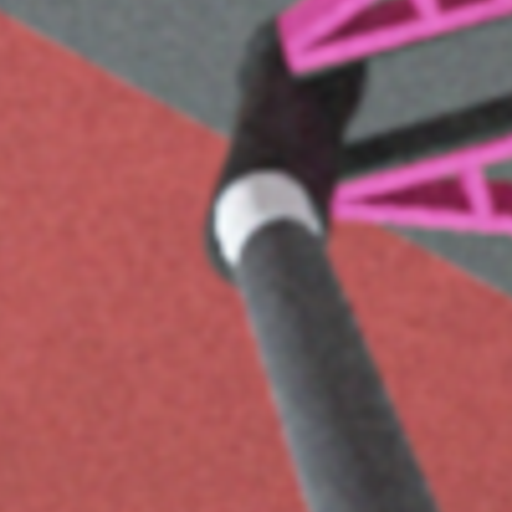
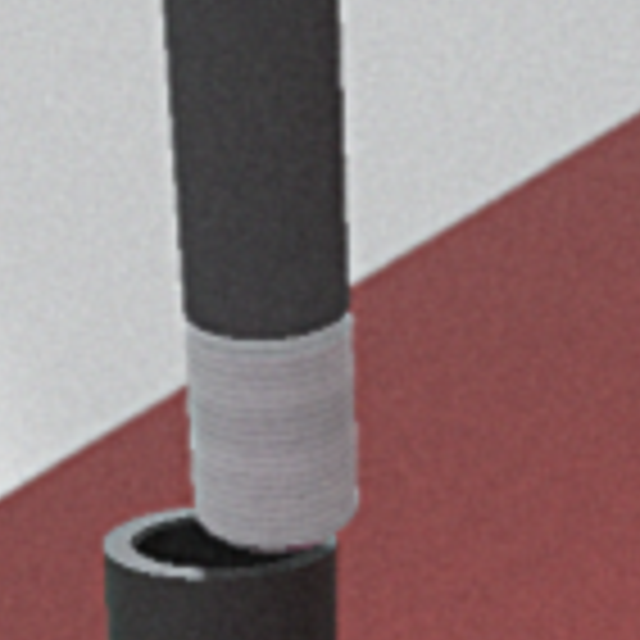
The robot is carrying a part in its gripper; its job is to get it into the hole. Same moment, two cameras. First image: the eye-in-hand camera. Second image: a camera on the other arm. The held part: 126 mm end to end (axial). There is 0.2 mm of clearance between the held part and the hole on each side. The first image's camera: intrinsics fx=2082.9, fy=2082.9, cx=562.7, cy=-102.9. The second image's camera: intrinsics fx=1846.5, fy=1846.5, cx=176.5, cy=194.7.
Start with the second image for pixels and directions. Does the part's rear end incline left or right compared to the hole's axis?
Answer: Left
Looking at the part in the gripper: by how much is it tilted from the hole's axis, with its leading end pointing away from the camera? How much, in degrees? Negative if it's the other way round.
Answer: 13
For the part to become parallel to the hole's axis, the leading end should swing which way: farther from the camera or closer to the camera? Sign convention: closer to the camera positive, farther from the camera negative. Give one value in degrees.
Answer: 13
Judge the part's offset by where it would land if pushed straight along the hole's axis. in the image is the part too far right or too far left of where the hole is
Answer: too far right
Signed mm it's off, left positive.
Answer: -3.1 mm
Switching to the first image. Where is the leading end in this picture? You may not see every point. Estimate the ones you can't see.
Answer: x=262, y=212
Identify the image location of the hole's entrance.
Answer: x=265, y=237
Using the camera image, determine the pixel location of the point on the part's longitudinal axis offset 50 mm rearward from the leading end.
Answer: x=349, y=445
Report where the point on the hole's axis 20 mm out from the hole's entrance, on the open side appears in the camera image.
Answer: x=245, y=327
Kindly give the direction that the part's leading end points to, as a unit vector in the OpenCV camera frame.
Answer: [-0.27, -0.21, 0.94]
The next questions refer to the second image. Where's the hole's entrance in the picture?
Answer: x=219, y=540
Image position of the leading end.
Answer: x=277, y=520
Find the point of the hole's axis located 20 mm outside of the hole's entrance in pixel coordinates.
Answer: x=209, y=173
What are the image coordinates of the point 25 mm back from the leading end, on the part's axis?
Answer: x=254, y=73
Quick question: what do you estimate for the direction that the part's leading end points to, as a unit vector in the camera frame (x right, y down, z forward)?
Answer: [0.06, 0.94, 0.34]
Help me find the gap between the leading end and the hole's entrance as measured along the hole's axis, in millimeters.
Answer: 1.2 mm
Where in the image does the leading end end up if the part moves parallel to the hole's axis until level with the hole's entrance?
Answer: x=277, y=542
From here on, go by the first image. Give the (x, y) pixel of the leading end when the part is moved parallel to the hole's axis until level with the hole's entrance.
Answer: x=263, y=207
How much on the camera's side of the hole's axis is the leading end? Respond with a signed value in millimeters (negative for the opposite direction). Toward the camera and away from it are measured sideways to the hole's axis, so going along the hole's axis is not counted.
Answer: 3.1
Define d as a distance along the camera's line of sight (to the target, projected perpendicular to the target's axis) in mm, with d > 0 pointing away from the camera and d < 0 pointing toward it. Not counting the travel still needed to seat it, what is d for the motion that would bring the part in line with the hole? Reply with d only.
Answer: 3.1
